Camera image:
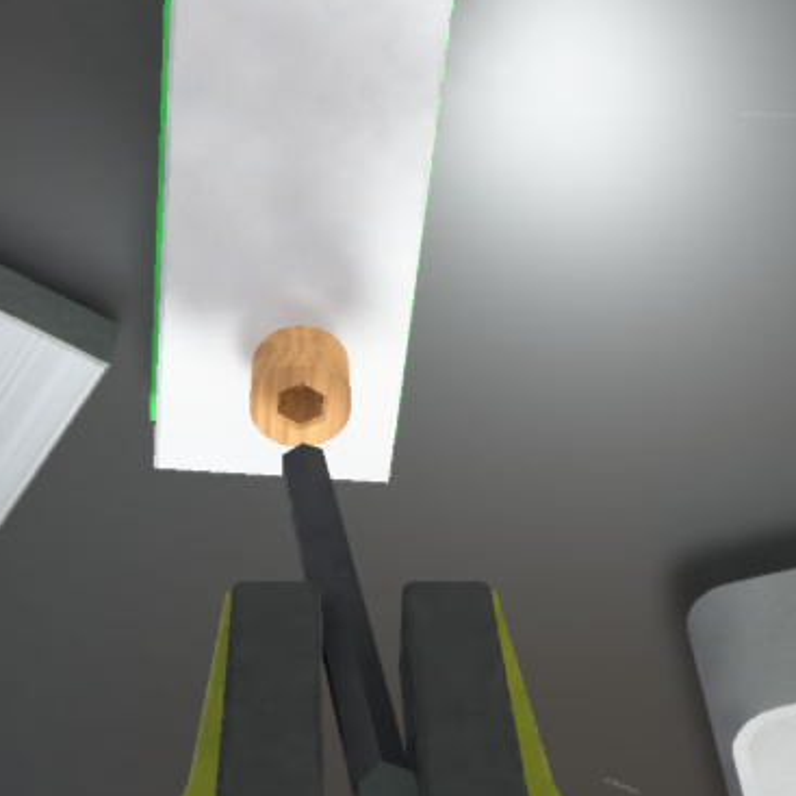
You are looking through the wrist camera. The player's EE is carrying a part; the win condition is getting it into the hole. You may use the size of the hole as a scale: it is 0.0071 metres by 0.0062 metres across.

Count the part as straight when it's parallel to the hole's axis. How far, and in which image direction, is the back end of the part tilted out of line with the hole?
11° to the right
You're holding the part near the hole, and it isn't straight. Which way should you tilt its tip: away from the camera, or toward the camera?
away
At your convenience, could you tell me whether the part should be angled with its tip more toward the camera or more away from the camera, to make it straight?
Away
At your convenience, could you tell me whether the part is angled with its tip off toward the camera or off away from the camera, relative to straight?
Toward
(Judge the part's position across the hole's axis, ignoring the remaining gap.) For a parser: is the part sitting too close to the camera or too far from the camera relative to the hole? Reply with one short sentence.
It is too far from the camera.
